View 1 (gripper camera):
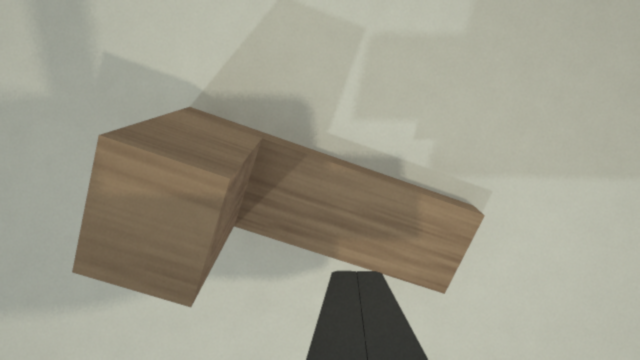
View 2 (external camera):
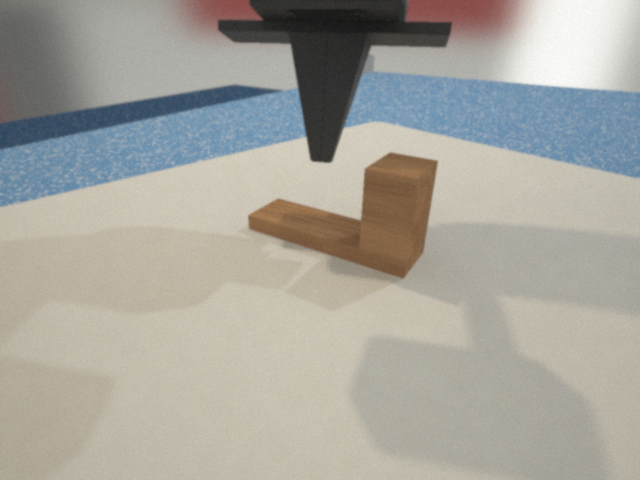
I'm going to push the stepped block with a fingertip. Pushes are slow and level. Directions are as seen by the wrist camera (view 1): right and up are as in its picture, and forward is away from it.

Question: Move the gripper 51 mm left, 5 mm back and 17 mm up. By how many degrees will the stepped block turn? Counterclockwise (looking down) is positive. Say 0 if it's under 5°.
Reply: 0

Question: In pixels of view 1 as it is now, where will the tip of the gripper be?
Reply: (140, 208)

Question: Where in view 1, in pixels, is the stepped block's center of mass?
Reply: (256, 198)

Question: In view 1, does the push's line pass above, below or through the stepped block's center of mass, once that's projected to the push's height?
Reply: Through it
